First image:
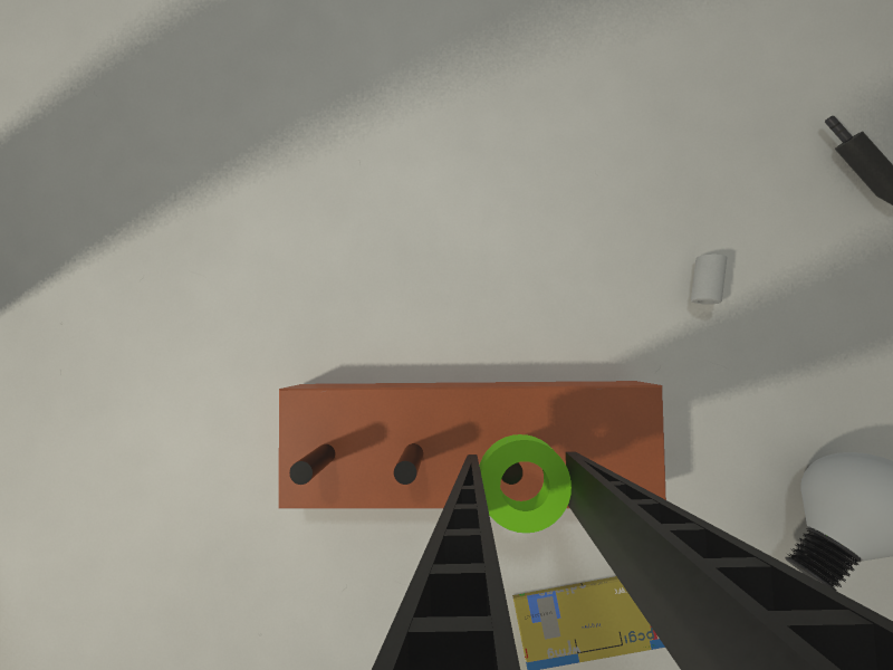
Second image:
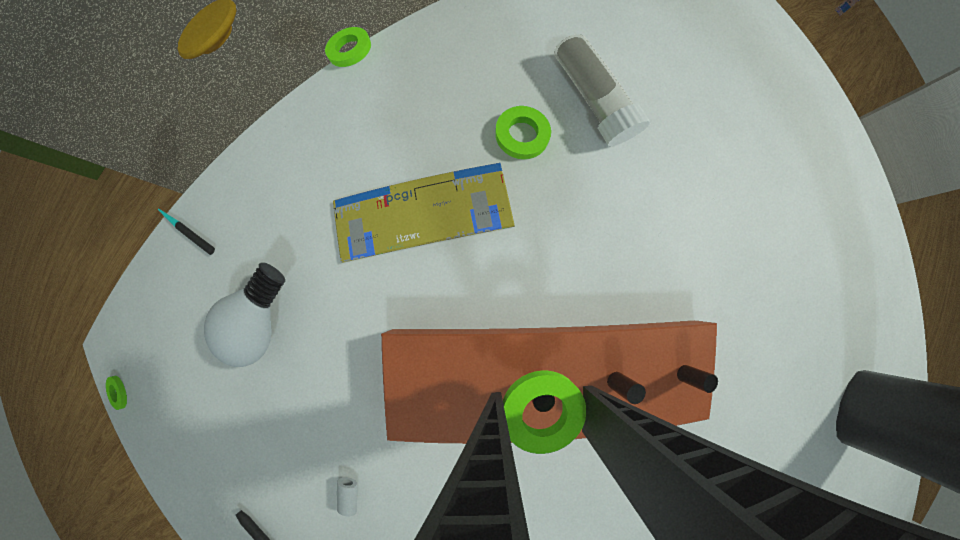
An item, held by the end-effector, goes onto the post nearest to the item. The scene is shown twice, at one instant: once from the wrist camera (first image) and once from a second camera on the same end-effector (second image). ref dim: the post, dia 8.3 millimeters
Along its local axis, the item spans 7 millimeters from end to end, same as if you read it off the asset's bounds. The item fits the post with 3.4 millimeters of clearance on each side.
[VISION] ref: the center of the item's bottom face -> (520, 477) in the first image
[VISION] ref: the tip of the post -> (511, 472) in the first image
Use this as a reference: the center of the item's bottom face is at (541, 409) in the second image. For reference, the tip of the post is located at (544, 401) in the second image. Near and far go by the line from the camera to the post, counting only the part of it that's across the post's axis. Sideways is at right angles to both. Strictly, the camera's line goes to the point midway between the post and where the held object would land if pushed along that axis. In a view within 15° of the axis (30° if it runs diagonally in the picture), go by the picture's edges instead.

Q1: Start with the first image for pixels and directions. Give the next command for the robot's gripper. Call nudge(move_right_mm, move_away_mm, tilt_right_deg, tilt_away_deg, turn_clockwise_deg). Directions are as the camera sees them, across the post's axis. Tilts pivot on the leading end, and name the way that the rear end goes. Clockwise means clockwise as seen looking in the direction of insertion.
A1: nudge(-2.1, -0.3, 0, 0, 0)
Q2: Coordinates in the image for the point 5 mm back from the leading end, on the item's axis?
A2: (523, 483)
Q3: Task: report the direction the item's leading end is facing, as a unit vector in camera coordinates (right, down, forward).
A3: [0.03, 0.04, 1.00]
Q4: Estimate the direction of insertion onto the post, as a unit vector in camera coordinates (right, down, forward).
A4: [0.03, 0.04, 1.00]
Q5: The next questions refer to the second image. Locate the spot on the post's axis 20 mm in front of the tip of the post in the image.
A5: (554, 420)
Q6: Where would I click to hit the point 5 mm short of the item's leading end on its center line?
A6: (543, 413)
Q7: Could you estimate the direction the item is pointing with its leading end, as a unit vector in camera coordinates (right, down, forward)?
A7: [0.03, 0.04, 1.00]
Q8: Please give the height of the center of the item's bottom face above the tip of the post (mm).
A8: 6.7 mm
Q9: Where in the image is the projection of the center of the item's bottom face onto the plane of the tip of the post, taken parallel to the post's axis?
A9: (538, 403)
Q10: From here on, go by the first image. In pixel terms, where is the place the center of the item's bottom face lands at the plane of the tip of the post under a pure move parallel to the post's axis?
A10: (517, 470)
